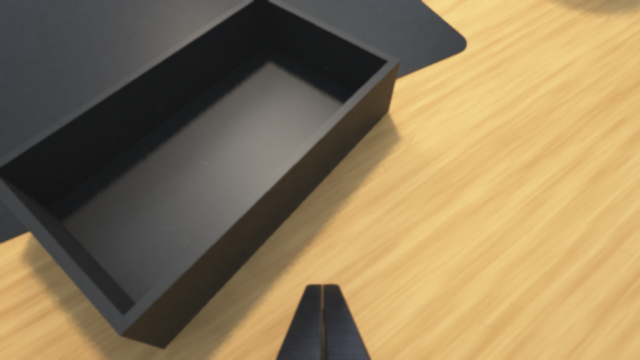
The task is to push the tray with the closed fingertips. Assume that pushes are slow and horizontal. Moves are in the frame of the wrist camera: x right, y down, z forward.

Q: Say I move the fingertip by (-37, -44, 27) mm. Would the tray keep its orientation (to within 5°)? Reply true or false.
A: true

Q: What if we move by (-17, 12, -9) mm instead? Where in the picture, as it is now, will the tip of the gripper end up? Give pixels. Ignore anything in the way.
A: (276, 329)
